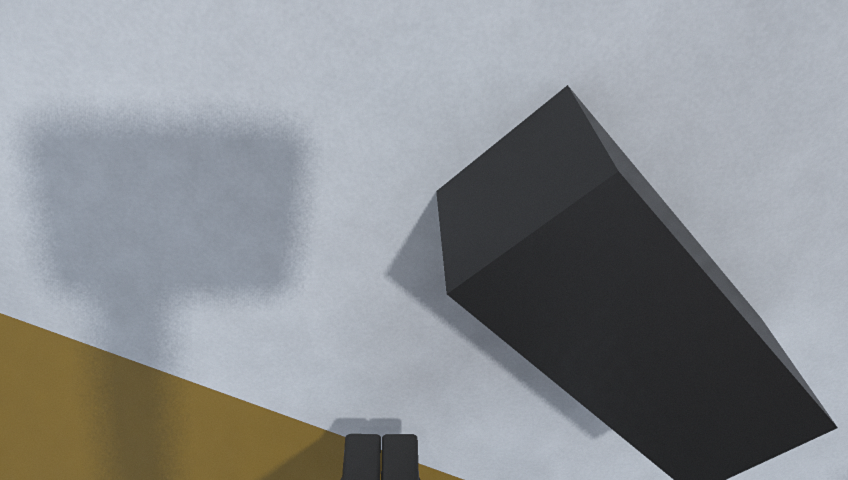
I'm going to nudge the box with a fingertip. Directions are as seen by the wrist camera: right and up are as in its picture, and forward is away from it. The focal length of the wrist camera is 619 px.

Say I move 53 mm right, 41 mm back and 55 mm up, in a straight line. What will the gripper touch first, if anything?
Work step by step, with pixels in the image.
Path of the gripper's tip: [381, 445] to [708, 176]
Height above the table: 10 mm to 13 mm
After 39 mm, a finger hits the box at [582, 404].
Answer: The box

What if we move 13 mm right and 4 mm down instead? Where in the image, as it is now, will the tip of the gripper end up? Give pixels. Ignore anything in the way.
[442, 462]

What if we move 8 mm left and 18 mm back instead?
[333, 476]
